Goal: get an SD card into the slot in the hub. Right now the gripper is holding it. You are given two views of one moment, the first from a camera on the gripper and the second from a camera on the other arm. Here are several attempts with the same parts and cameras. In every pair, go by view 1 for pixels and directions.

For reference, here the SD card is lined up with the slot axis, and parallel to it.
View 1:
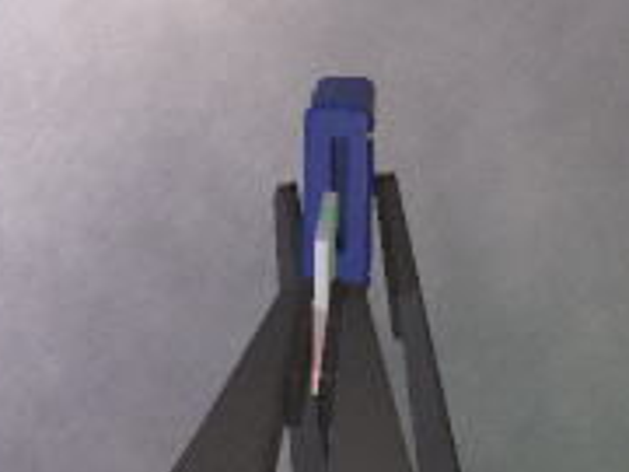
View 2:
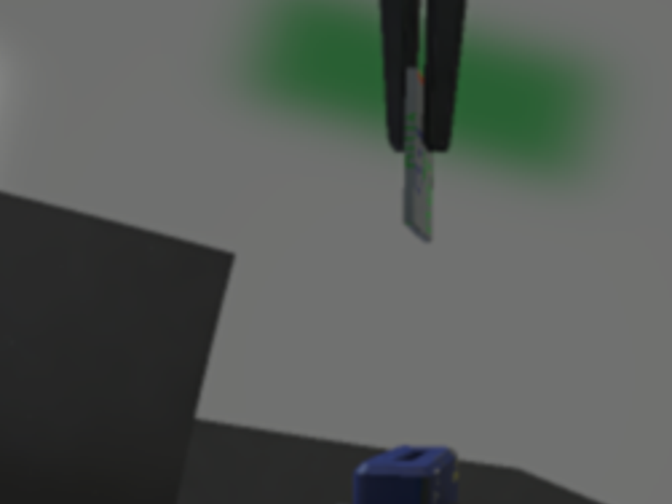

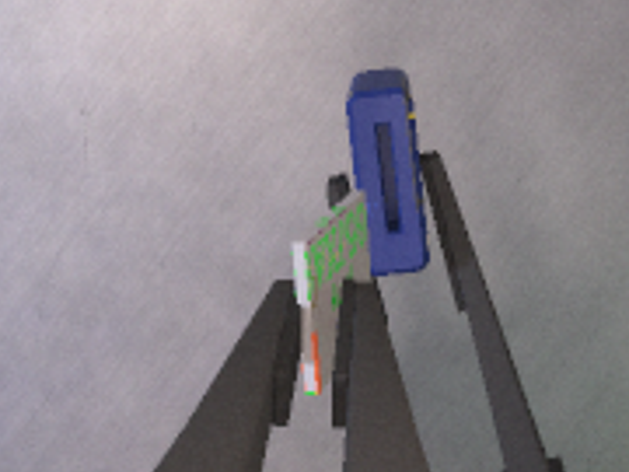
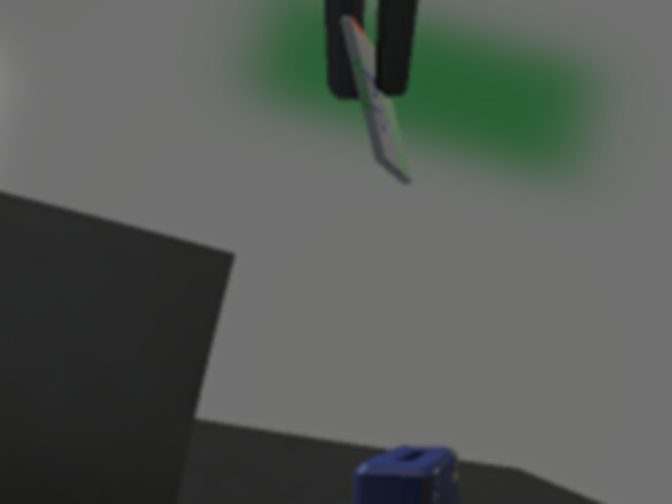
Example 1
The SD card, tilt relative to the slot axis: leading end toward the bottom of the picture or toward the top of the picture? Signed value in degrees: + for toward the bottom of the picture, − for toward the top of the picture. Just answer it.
-3
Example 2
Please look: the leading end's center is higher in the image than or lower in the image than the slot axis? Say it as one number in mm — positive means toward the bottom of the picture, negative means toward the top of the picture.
2.2
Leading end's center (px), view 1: (364, 257)

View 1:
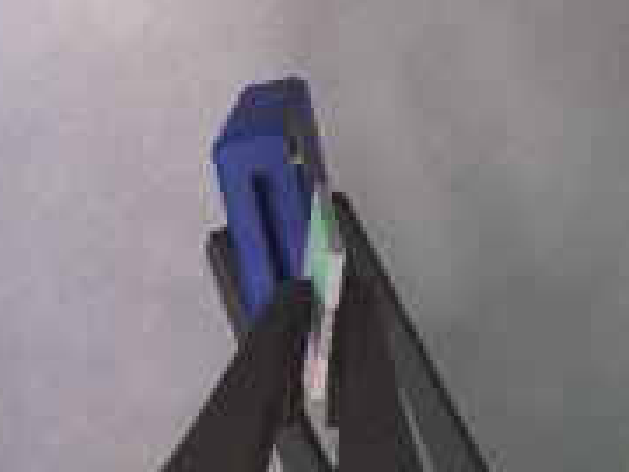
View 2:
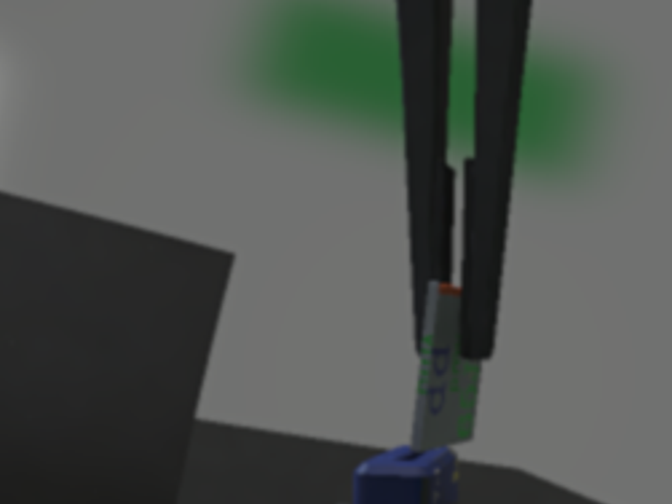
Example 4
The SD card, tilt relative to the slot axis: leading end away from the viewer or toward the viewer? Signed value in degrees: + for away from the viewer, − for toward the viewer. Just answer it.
-1
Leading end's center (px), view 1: (312, 248)

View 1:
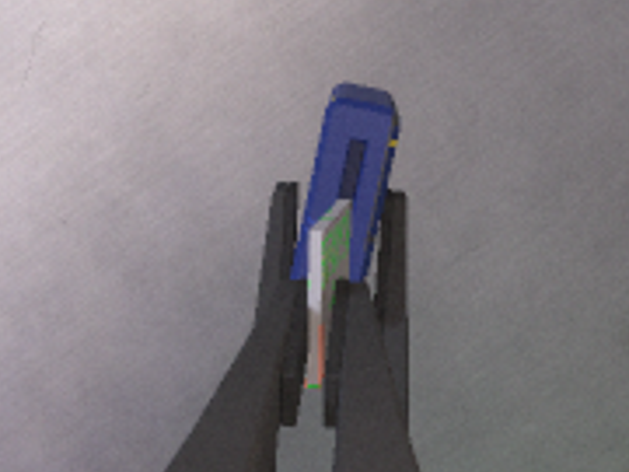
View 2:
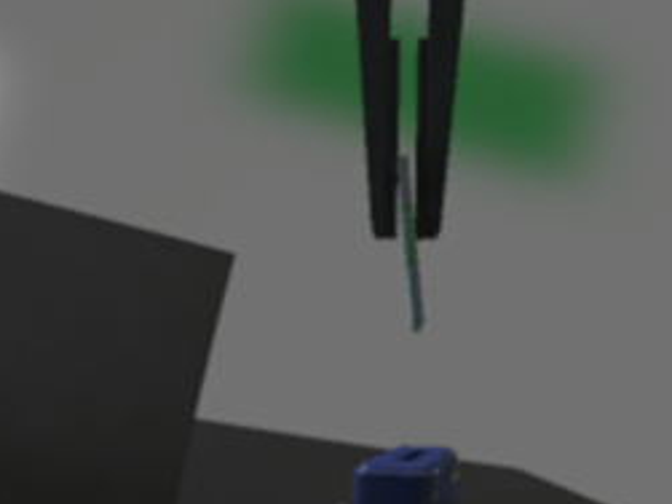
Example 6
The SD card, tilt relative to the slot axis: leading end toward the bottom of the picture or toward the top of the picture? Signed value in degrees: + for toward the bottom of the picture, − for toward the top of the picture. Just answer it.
1
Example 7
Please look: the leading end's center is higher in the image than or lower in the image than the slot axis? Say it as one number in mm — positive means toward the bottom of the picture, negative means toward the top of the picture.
6.7
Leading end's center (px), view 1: (343, 267)
